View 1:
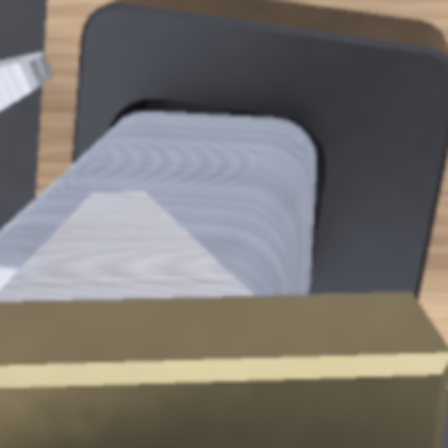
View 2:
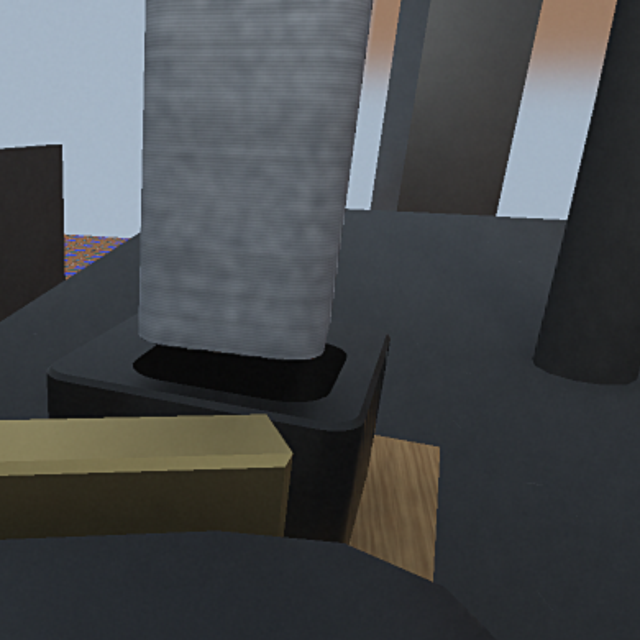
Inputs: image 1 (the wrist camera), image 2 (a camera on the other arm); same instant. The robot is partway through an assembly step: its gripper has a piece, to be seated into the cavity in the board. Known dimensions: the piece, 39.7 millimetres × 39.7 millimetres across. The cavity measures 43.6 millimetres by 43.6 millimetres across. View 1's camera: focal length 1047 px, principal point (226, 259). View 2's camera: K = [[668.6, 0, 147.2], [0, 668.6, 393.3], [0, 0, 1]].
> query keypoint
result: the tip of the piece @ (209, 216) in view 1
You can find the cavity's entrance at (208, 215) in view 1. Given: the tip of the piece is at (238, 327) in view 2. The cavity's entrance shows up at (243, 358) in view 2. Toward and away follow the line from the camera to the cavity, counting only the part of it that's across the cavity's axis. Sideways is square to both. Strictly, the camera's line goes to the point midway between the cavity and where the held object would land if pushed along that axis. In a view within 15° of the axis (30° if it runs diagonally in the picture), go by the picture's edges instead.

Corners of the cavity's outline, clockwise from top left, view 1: (110, 90), (334, 124), (300, 332), (92, 297)
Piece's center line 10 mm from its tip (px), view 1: (200, 233)
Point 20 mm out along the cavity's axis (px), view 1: (190, 248)
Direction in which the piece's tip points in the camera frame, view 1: [0.14, -0.34, 0.93]
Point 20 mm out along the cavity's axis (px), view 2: (250, 272)
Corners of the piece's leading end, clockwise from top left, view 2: (128, 341), (177, 298), (332, 314), (320, 365)
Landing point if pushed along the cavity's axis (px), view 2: (236, 355)
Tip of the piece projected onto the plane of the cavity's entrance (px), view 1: (214, 206)
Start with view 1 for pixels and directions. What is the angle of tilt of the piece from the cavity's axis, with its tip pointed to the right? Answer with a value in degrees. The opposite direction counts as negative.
0
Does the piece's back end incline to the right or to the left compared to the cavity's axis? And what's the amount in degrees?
0°
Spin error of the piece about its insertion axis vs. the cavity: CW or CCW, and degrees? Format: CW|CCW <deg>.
CCW 6
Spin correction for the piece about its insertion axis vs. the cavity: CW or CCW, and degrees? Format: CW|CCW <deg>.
CW 6
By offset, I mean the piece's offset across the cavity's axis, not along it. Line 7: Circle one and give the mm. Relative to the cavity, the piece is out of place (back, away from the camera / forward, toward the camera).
Forward, toward the camera, 2 mm
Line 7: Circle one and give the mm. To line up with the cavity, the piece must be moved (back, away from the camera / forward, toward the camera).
Back, away from the camera, 2 mm
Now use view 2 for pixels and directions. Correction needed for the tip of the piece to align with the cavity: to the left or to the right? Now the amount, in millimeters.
Right, 2 mm
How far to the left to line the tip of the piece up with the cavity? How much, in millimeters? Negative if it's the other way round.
-2
